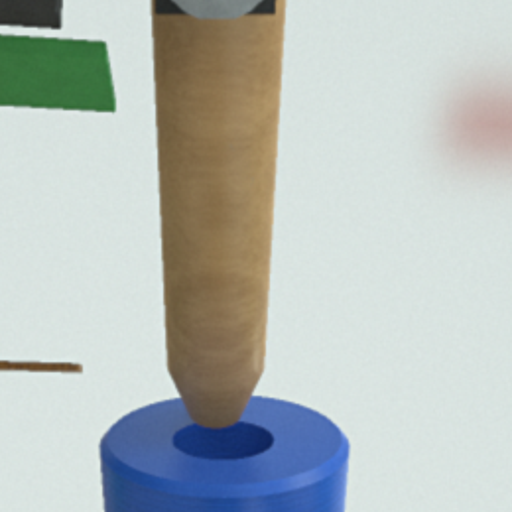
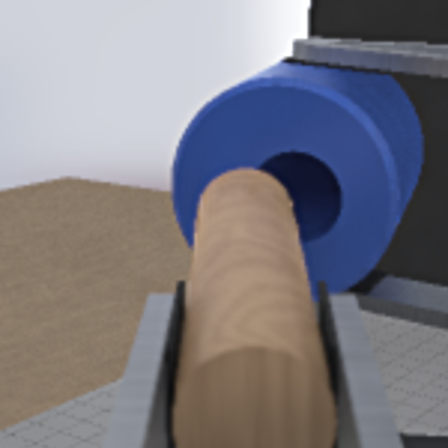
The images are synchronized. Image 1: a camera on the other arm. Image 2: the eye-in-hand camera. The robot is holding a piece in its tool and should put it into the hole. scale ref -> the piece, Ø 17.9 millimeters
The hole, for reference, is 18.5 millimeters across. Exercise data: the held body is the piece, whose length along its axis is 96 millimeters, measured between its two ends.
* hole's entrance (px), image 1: [223, 438]
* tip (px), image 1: [215, 411]
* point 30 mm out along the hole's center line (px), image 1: [223, 269]
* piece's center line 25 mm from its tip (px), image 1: [216, 292]
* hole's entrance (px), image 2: [295, 197]
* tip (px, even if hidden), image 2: [244, 201]
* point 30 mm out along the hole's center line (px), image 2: [257, 240]
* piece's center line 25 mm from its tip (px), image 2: [246, 237]
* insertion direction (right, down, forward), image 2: [0.27, -0.22, 0.94]
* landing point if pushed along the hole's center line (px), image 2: [246, 199]
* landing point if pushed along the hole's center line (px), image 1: [215, 419]
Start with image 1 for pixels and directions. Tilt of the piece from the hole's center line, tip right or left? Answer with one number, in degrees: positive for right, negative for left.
-1
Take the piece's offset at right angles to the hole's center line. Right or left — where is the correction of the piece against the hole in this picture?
Right
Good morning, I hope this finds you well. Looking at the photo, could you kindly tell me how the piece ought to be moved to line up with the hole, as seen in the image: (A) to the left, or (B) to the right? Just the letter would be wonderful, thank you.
B
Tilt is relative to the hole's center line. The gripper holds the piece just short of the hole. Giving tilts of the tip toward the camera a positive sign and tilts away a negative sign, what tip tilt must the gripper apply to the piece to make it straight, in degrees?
+15°
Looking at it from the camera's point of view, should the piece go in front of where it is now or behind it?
front
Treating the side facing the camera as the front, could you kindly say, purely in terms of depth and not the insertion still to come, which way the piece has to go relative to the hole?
Toward the front
